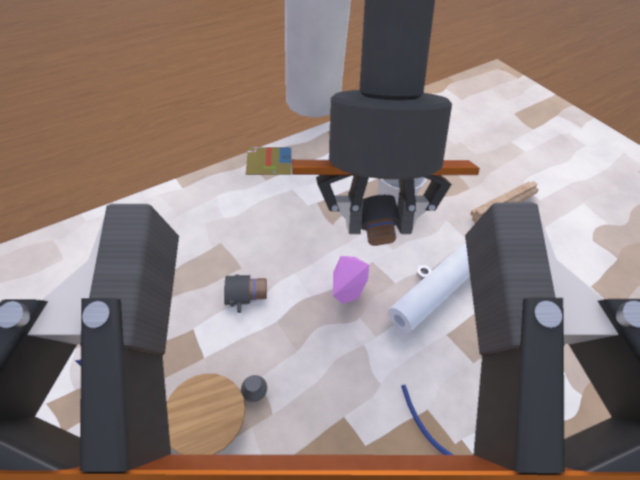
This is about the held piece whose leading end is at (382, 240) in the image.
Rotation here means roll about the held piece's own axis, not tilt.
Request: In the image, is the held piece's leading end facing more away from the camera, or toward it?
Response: toward

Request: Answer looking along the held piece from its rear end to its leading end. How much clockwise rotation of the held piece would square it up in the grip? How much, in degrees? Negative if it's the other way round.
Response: -16

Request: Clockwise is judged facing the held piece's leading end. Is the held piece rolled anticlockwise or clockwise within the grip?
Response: anticlockwise
